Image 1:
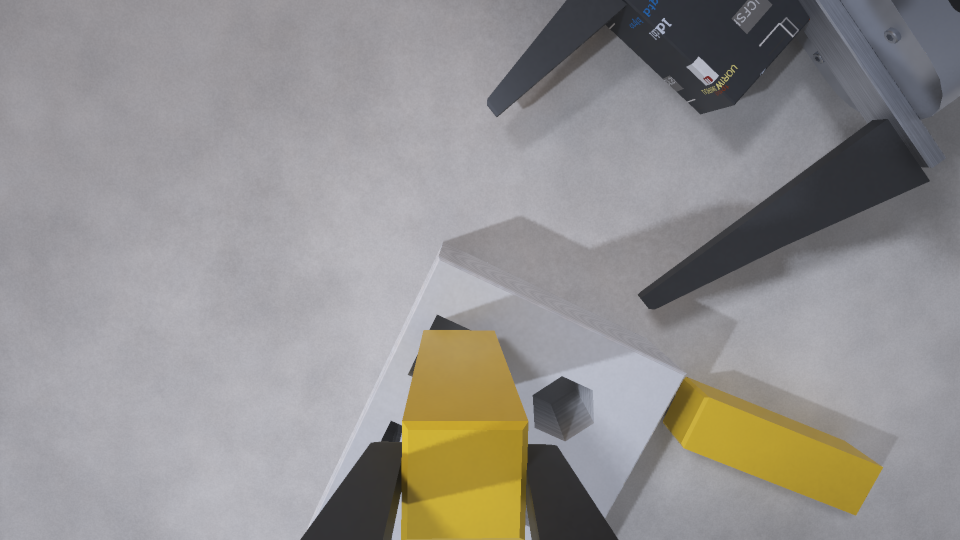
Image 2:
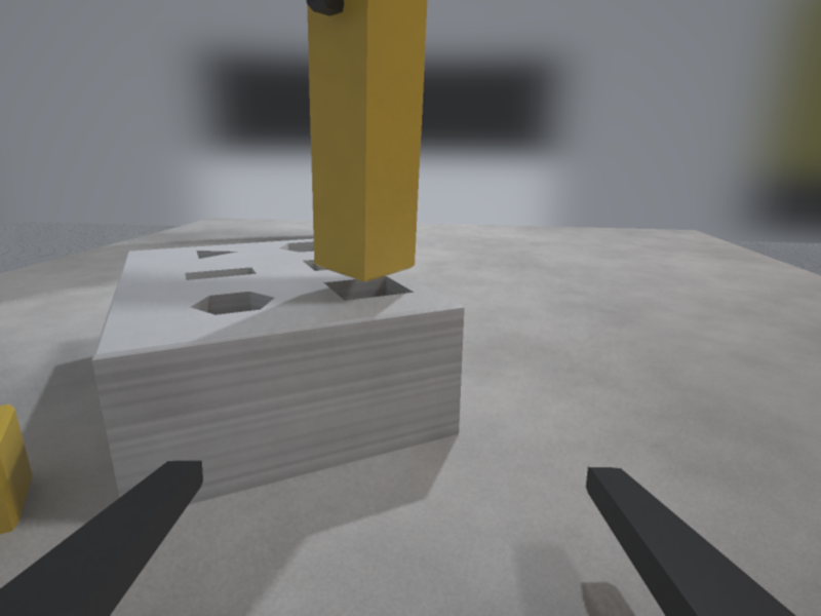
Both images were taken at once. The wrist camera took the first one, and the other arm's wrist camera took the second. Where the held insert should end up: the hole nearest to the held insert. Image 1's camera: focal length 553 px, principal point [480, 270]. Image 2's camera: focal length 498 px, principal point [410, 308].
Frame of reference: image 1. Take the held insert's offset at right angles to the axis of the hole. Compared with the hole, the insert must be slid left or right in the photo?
Left
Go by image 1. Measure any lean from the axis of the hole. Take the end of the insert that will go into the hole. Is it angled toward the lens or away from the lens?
Away from the lens
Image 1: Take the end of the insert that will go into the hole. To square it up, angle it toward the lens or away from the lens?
Toward the lens
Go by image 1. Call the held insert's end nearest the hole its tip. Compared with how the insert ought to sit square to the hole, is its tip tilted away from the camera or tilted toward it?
Away from the camera
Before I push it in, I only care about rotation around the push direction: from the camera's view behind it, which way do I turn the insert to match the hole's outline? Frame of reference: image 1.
Clockwise
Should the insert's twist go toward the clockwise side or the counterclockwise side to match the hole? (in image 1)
clockwise
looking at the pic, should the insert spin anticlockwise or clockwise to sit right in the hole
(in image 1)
clockwise
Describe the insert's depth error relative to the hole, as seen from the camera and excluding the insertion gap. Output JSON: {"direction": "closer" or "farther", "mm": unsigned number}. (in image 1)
{"direction": "closer", "mm": 1}
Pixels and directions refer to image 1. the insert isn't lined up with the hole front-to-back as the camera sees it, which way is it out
forward, toward the camera
